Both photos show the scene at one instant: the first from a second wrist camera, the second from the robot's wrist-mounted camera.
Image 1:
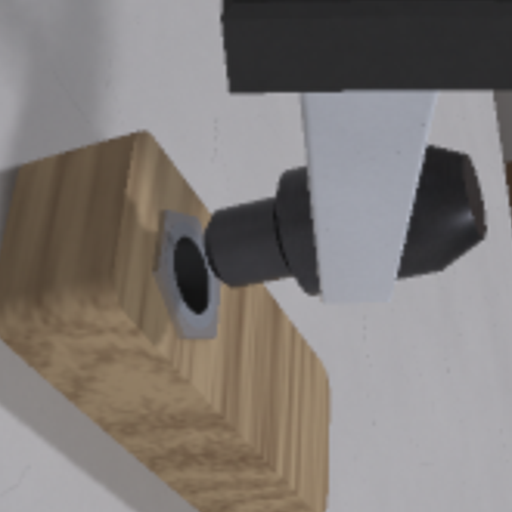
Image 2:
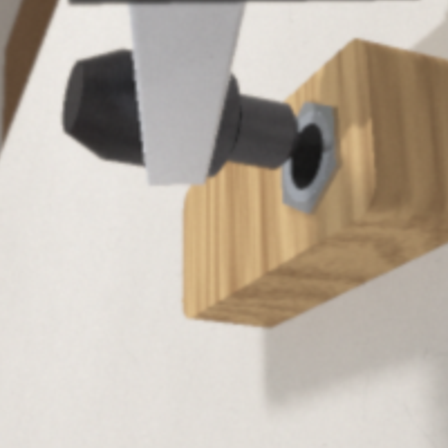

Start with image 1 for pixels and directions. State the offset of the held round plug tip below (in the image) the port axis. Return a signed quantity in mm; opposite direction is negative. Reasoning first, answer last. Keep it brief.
Tip at [216, 251], port at [192, 275]
Gap along the axis ≈ 6.6 mm
Pushed straight in, it lands at [177, 259]
Its miss has a component of 18.2 px up in the image
Scale that way ≈ 6.4 px/mm
Offset = 18.2 / 6.4 = 2.8 mm
Answer: -2.8
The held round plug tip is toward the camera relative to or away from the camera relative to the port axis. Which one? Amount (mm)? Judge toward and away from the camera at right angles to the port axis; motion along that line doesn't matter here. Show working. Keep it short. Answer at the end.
Image 1: tip at [216, 251], port at [192, 275]
Image 2: tip at [287, 138], port at [306, 156]
Let g be the gap along the axis, d the offset away from image 1's camera, and s the offset downward in image 1
s ≈ -2.8 mm
In image 1 it looks 4.3 mm out along the axis: 0.91 g + 0.41 d = 4.3
In image 2 it looks -2.6 mm across the axis (down is positive): 0.92 d - 0.4 s = -2.6
Solving: g = 6.5 mm, d = -4.0 mm
Answer: Toward, 4.0 mm
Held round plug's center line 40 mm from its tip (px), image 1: [472, 197]
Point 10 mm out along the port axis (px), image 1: [250, 262]
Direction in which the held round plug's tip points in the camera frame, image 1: [-0.94, 0.17, 0.30]
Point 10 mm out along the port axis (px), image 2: [258, 147]
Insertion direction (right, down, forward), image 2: [0.93, 0.15, 0.33]
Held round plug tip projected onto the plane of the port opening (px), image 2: [319, 144]
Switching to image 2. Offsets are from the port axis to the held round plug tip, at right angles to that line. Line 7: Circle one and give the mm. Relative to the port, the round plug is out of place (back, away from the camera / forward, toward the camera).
Forward, toward the camera, 4.2 mm
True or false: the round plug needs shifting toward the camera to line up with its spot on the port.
False
